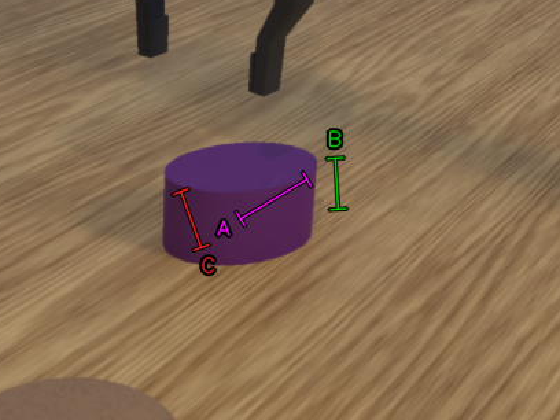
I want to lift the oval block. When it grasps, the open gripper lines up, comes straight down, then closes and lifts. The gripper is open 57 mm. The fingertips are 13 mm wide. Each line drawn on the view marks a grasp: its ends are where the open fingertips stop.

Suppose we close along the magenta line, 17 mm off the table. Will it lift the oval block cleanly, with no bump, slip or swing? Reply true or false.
false
